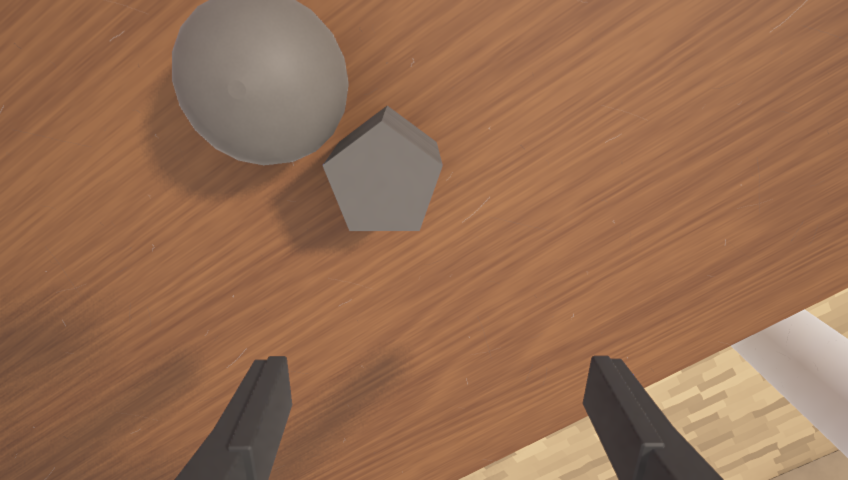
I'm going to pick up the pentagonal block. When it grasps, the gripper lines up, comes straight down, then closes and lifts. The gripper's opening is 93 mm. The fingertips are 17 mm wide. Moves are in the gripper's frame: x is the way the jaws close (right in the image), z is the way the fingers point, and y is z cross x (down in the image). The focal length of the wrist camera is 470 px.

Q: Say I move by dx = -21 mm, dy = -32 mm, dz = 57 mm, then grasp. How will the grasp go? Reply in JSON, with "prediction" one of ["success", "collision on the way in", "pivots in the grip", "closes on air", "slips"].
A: {"prediction": "success"}

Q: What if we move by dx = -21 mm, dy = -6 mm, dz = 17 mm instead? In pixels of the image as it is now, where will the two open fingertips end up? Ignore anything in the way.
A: (237, 333) and (512, 333)

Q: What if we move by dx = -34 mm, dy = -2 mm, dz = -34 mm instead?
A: (114, 469) and (499, 465)

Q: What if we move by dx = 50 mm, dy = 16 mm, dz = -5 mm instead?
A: (450, 430) and (736, 428)

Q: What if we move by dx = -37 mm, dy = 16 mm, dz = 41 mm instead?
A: (225, 344) and (456, 344)
